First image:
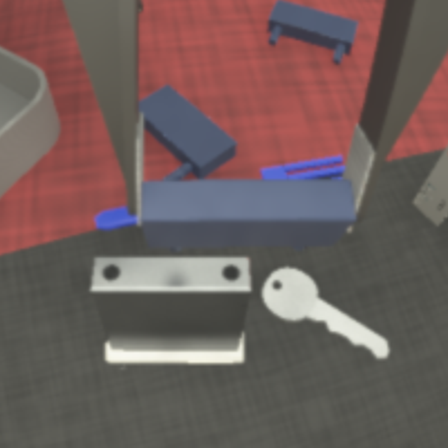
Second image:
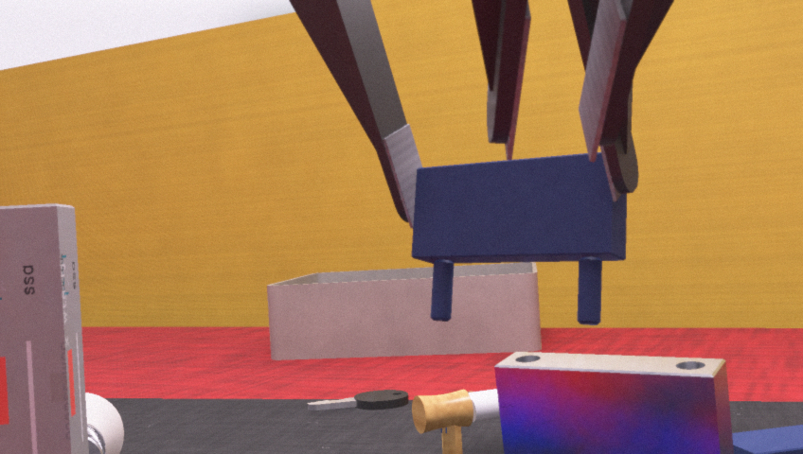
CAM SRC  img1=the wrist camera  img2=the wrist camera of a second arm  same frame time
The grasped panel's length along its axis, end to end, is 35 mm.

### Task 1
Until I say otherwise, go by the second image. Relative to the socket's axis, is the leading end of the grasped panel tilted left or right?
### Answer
left

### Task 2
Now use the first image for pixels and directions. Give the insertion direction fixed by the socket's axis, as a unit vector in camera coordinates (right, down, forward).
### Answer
[0.05, 0.53, 0.84]

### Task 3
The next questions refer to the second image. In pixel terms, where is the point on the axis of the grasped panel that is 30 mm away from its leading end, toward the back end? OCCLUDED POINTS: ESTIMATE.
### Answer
[516, 185]

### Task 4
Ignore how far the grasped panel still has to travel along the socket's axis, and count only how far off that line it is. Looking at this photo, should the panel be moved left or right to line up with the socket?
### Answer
It should be moved right.

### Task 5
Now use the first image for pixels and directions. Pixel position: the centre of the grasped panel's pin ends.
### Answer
[237, 243]

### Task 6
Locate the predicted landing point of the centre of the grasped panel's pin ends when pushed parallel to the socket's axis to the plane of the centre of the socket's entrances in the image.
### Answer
[235, 261]

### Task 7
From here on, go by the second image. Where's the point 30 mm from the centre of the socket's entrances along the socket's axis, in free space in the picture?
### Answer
[590, 218]

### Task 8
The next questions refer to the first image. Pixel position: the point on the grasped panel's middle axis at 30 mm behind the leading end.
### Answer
[247, 206]

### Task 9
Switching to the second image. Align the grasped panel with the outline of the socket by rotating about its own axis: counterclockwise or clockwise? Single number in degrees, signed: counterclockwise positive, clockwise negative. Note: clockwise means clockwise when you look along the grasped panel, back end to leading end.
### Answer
-1

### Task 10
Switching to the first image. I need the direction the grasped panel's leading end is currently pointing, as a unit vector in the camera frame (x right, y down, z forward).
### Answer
[0.07, 0.23, 0.97]

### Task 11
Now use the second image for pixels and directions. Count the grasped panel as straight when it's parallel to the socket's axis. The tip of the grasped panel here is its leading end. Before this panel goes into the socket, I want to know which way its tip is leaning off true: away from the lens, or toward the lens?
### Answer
Toward the lens

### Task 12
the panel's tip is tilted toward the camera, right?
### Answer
yes

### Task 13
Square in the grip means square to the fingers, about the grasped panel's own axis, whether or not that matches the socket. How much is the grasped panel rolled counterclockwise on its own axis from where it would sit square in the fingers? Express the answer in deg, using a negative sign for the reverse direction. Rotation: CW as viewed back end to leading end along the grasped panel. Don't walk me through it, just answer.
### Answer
1

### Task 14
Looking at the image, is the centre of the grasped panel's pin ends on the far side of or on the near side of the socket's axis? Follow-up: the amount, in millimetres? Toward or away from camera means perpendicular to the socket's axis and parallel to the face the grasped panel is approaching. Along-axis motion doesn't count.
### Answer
far side, 3.9 mm

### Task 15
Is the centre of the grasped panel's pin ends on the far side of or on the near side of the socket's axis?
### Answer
far side

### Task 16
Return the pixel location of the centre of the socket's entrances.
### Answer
[604, 361]

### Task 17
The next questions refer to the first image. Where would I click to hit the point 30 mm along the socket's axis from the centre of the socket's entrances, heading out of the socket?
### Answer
[166, 206]

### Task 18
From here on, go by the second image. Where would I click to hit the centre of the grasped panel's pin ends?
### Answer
[510, 322]

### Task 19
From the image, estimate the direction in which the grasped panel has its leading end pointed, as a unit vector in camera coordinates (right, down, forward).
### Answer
[-0.06, 0.98, -0.17]

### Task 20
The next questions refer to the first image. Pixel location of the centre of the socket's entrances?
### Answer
[171, 272]

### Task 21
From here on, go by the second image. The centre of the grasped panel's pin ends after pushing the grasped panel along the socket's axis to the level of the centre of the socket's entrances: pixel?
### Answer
[515, 363]
